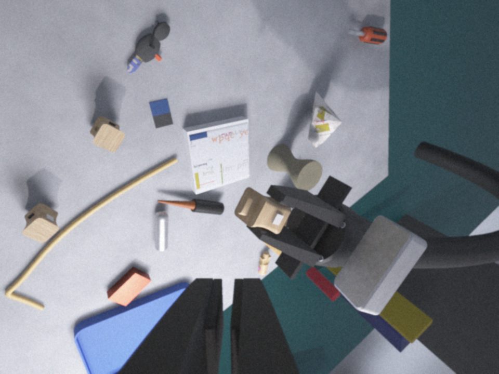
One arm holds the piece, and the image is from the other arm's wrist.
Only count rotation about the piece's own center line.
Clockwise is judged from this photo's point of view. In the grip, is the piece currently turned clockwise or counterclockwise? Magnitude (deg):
Counterclockwise, 4°
